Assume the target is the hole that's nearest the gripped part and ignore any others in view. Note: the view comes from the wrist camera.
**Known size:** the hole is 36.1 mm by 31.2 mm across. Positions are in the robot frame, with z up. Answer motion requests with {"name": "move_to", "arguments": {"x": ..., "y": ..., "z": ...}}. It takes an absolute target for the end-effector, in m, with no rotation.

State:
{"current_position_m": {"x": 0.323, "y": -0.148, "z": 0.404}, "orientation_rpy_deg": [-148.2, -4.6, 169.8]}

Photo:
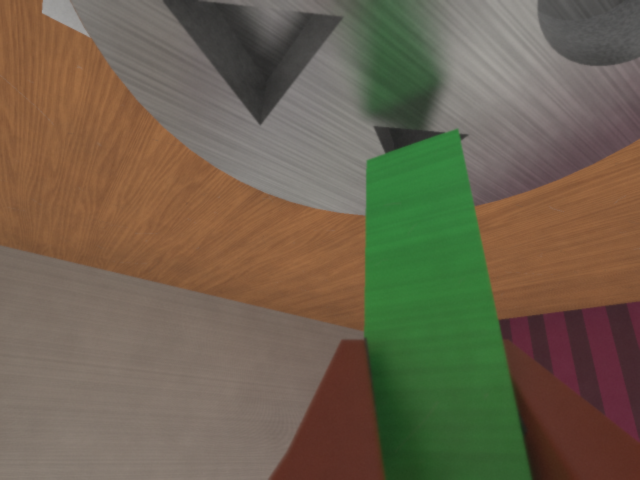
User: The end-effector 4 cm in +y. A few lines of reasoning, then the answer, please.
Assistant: Now at {"x": 0.323, "y": -0.148, "z": 0.404}
Move by {"x": 0.000, "y": 0.040, "z": 0.000}
x: 0.323 + 0.000 = 0.323
y: -0.148 + 0.040 = -0.108
z: 0.404 + 0.000 = 0.404
Final answer: {"name": "move_to", "arguments": {"x": 0.323, "y": -0.108, "z": 0.404}}
